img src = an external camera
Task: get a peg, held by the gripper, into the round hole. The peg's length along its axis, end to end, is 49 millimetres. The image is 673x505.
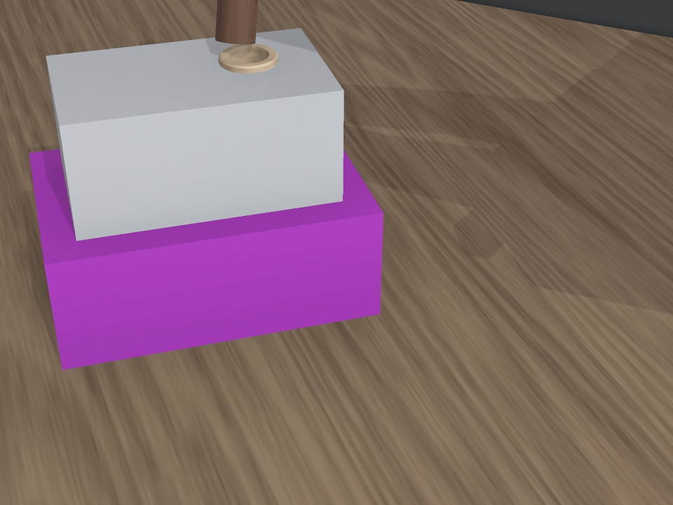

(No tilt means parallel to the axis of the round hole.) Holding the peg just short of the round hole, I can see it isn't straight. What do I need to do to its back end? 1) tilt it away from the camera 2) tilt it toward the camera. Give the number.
2

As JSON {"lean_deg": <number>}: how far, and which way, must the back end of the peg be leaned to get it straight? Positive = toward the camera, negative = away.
{"lean_deg": 15}

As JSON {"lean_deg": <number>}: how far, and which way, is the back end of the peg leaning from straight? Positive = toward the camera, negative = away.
{"lean_deg": -15}

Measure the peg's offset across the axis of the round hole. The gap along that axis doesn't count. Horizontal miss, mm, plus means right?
-3 mm

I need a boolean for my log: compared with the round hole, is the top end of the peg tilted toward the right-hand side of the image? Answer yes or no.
yes

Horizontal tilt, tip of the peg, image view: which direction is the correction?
Right

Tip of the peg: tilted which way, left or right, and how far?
6° to the left

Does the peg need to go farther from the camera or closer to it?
Closer to the camera, by 1 mm.
